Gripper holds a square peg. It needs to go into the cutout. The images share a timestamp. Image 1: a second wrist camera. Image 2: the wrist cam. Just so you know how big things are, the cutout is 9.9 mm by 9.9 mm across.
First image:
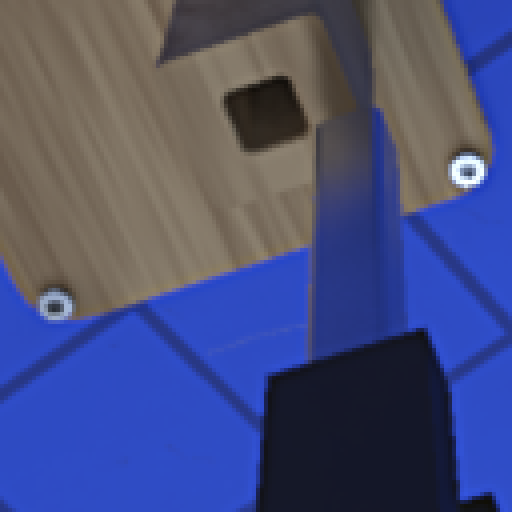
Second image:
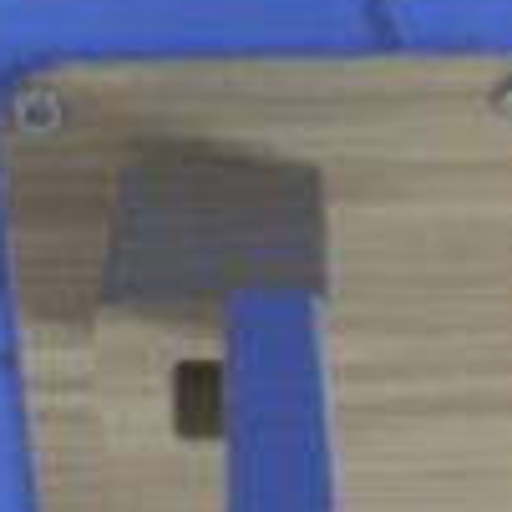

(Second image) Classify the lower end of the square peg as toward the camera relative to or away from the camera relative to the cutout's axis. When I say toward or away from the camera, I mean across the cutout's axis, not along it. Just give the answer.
Toward
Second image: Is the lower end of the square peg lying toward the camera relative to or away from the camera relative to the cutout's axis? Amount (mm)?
Toward, 11.5 mm
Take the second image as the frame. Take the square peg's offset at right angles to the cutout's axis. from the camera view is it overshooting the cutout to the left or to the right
to the right
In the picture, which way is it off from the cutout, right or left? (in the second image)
right
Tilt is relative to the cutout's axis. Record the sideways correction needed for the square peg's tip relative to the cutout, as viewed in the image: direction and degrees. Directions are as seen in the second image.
Right, 2°
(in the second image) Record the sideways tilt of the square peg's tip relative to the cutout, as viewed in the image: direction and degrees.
Left, 2°
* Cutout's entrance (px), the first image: (266, 114)
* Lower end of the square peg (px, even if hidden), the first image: (357, 139)
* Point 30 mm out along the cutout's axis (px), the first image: (252, 232)
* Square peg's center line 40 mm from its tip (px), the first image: (358, 323)
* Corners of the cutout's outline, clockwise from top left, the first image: (219, 95), (287, 72), (312, 133), (246, 155)
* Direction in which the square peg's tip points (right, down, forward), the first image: [-0.07, -0.38, 0.92]
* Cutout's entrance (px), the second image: (216, 402)
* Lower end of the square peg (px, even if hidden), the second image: (272, 328)
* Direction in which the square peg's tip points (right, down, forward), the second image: [-0.07, -0.38, 0.92]
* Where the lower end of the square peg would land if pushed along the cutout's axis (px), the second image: (272, 309)
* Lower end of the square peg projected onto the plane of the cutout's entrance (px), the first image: (357, 126)
